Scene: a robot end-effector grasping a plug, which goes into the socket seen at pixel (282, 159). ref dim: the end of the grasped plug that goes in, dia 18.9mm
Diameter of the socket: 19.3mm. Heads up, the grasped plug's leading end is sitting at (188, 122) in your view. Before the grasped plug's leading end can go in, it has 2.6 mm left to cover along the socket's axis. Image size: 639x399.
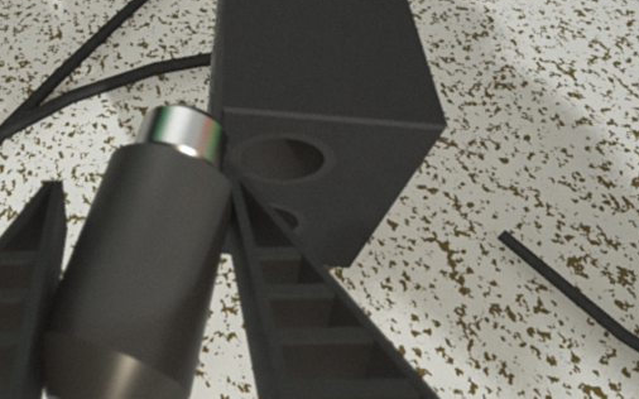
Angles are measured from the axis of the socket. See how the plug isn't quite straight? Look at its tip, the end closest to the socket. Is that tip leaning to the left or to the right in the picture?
Right

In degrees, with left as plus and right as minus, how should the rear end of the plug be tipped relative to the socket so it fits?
-11°

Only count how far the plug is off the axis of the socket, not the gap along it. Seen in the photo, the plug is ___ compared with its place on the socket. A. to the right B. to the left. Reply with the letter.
B

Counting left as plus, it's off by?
20.9 mm

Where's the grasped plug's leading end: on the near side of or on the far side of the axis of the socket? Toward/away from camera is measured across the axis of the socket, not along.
Near side

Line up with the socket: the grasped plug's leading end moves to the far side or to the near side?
Far side

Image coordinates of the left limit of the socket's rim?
(240, 158)

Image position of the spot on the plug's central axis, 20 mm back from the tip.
(161, 207)

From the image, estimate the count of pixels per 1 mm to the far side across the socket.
2.2

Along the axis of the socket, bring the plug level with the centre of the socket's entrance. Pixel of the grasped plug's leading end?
(189, 112)
